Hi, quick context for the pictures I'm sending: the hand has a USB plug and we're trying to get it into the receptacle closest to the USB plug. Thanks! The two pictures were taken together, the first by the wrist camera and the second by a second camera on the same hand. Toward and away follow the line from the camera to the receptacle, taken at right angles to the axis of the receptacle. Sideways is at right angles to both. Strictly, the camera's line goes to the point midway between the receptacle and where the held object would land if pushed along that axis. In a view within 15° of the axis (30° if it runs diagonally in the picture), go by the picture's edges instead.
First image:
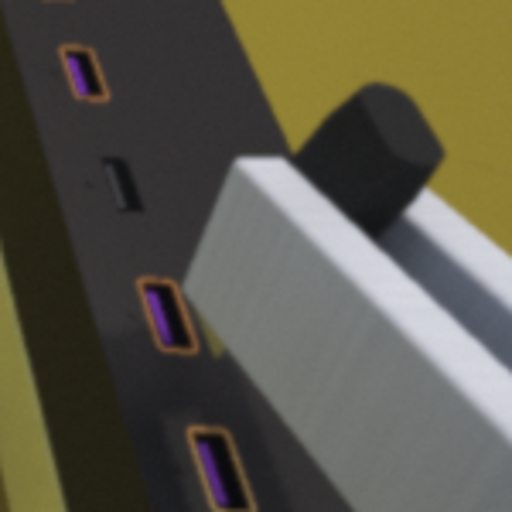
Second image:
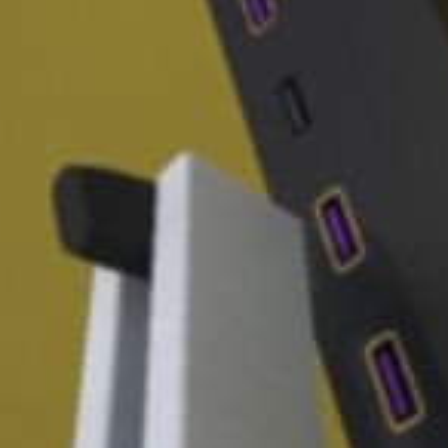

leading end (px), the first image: [215, 324]
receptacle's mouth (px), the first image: [167, 315]
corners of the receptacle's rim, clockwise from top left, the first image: [140, 281], [171, 283], [195, 349], [162, 348]
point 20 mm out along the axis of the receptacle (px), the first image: [228, 243]
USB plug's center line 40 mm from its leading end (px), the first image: [374, 151]
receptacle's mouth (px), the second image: [338, 229]
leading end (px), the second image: [302, 267]
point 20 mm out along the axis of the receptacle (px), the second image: [255, 204]
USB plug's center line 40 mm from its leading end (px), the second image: [101, 216]
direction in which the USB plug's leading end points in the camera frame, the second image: [0.76, 0.31, 0.58]
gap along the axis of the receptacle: 12 mm
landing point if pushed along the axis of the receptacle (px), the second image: [352, 280]
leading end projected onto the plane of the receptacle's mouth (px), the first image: [177, 364]
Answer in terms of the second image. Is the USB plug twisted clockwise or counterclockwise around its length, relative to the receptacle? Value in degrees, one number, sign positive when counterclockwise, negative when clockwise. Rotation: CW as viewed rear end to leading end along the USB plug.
3
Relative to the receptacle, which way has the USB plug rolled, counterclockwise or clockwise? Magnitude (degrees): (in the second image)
counterclockwise, 3 degrees
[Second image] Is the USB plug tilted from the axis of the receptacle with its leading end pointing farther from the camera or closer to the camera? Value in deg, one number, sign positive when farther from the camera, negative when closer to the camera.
0
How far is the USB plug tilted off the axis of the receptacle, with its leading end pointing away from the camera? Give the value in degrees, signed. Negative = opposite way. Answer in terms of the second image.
0
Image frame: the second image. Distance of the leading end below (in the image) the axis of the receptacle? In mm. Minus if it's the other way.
8
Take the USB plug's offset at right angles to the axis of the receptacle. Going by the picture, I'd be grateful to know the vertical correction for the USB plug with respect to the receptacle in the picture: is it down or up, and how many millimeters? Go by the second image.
Up, 8 mm
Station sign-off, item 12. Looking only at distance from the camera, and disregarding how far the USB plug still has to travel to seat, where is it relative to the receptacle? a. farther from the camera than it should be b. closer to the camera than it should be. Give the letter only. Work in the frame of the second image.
b
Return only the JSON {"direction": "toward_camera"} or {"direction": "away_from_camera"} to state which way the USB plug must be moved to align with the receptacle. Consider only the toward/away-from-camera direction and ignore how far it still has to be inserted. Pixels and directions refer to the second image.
{"direction": "away_from_camera"}
